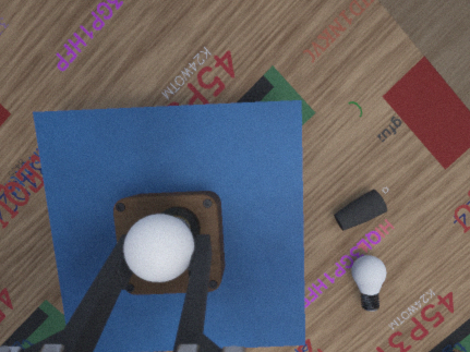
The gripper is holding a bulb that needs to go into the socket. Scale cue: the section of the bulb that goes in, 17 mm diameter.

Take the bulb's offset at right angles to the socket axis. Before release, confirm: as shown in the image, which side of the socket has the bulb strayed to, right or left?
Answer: Right

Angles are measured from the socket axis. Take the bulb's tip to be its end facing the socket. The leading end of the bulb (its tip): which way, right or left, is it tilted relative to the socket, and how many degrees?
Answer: Left, 2°

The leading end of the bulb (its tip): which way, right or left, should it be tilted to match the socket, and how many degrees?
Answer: Right, 2°

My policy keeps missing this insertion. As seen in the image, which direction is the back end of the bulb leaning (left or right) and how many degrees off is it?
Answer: Right, 2 degrees

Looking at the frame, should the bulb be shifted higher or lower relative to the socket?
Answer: Lower

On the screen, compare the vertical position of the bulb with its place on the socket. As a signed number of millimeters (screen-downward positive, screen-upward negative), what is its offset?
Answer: -1.2 mm

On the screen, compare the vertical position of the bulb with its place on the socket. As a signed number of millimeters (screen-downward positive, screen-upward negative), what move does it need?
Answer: +1.2 mm
